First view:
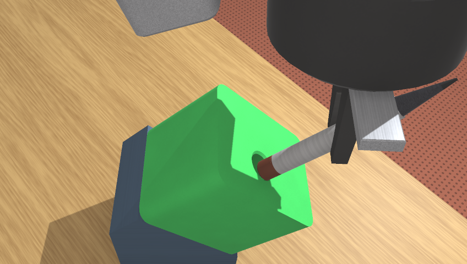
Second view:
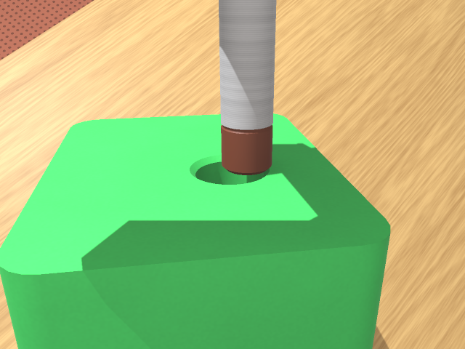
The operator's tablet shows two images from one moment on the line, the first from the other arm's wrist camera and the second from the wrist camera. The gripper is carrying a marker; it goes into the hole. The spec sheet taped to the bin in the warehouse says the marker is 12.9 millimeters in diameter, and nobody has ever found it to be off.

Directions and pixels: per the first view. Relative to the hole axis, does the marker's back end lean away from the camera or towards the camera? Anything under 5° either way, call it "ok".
ok
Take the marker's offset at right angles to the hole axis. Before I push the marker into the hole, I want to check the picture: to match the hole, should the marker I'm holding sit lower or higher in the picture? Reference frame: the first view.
higher
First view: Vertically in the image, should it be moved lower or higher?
Higher
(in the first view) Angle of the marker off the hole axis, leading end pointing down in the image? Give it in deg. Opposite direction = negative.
0
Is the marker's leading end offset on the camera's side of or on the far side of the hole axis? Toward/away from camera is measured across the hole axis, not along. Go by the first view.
camera's side
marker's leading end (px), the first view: [262, 171]
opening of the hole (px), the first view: [262, 165]
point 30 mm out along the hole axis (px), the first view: [301, 146]
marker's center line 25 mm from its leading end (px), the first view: [295, 155]
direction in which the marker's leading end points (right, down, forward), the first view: [-0.74, 0.42, 0.52]
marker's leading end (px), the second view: [246, 167]
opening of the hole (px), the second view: [229, 168]
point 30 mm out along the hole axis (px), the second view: [229, 47]
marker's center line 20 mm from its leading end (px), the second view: [247, 89]
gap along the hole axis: 0 mm
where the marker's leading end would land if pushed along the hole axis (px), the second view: [246, 167]
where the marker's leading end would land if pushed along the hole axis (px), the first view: [262, 171]
